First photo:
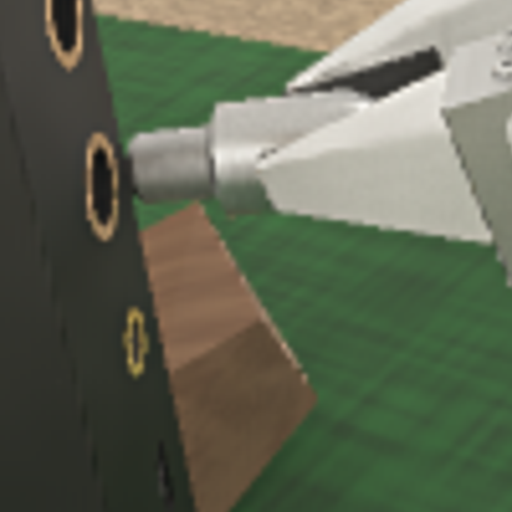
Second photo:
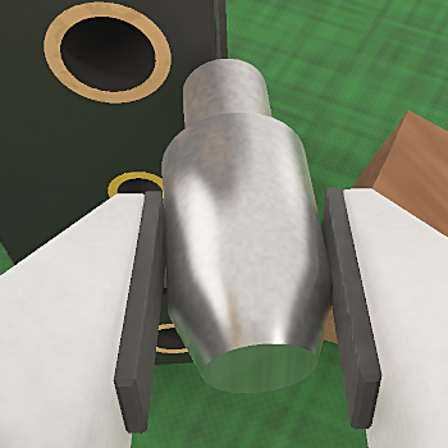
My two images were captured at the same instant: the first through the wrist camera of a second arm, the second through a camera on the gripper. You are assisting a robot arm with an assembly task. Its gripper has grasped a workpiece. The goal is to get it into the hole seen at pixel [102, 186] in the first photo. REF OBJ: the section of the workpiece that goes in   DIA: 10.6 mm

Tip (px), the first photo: (132, 170)
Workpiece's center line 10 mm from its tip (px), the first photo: (197, 163)
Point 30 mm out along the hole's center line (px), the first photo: (316, 174)
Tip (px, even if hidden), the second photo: (223, 84)
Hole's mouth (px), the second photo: (108, 56)
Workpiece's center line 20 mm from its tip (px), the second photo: (239, 206)
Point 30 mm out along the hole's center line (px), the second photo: (89, 266)
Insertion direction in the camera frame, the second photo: [-0.05, -0.84, 0.54]
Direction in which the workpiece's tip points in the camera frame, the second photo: [-0.10, -0.82, 0.56]
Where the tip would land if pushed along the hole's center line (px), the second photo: (223, 82)
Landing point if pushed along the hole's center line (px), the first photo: (129, 170)
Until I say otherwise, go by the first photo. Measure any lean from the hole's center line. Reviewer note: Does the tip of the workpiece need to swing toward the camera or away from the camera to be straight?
The tip needs to swing 2° away from the camera.
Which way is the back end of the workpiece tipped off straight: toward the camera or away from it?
The back end is tipped away from the camera.
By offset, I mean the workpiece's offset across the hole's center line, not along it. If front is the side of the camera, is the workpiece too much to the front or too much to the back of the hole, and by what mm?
Too much to the back, 14.4 mm.
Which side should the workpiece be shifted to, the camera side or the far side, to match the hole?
The camera side, 14.4 mm.
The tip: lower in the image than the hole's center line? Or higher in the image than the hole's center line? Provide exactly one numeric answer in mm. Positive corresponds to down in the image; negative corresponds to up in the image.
-2.1
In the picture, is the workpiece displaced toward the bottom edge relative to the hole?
No
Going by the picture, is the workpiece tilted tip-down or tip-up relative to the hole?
tip-down
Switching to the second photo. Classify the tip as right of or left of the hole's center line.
Right
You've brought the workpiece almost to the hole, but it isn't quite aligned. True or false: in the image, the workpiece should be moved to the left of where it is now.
True
